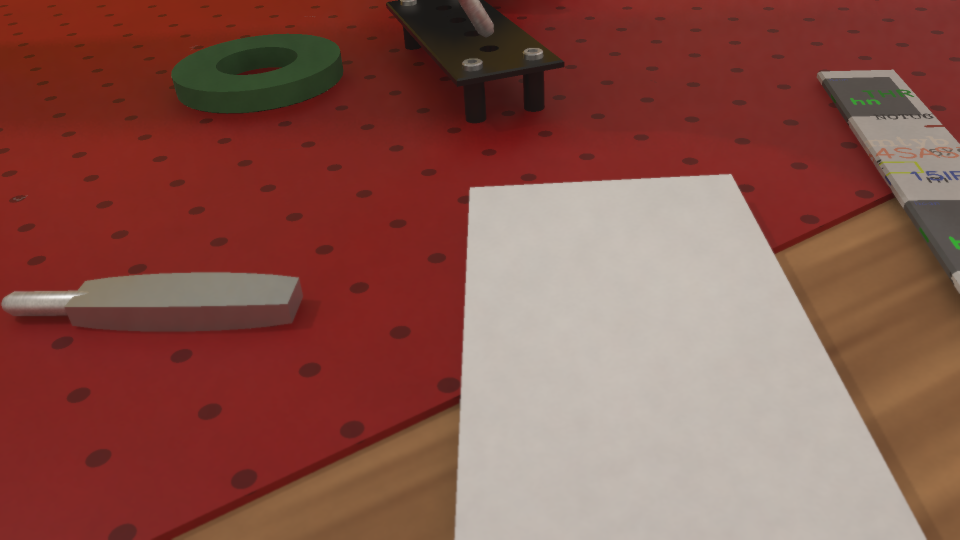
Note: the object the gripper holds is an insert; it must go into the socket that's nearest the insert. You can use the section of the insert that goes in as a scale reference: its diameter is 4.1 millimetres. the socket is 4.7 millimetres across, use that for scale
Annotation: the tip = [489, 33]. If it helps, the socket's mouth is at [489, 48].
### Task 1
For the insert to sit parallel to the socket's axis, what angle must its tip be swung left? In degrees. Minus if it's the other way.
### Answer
27

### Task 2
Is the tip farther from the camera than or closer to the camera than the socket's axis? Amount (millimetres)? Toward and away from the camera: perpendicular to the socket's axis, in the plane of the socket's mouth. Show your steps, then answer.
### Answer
Tip at [489, 33], socket at [489, 48]
Gap along the axis ≈ 4.7 mm
Pushed straight in, it lands at [490, 53]
Its miss has a component of 5.0 px closer to the camera
Scale that way ≈ 1.4 px/mm
Offset = 5.0 / 1.4 = 3.6 mm
So: closer, 3.6 mm

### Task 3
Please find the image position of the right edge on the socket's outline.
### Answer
[498, 48]

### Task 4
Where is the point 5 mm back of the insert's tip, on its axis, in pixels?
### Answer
[478, 16]

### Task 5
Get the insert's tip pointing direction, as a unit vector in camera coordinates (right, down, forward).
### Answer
[0.51, 0.65, 0.56]

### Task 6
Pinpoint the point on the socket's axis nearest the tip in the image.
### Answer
[488, 29]
